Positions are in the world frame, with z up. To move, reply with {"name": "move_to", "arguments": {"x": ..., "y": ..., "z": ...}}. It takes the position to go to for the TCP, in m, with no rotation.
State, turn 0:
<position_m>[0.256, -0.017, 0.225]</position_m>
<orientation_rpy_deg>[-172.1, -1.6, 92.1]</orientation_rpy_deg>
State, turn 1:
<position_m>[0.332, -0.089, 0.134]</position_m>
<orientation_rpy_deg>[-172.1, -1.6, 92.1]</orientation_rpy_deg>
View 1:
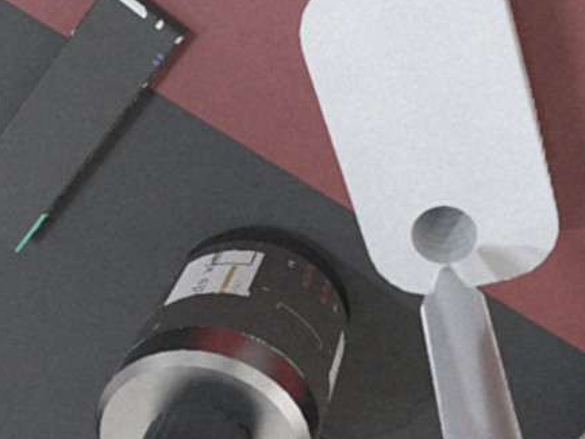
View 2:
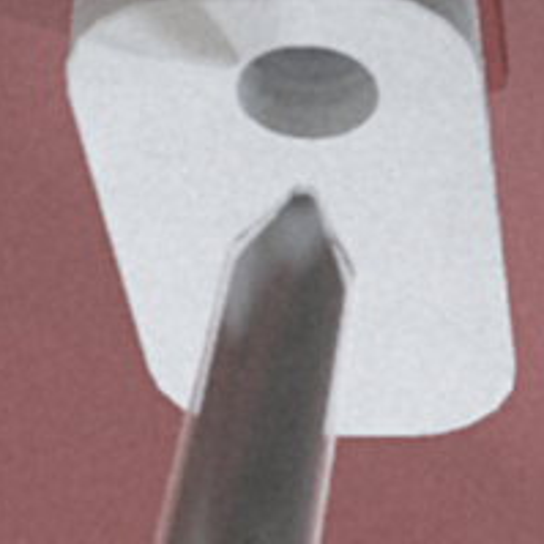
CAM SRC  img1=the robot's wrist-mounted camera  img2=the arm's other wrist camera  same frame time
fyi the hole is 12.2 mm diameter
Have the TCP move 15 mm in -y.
{"name": "move_to", "arguments": {"x": 0.332, "y": -0.104, "z": 0.134}}
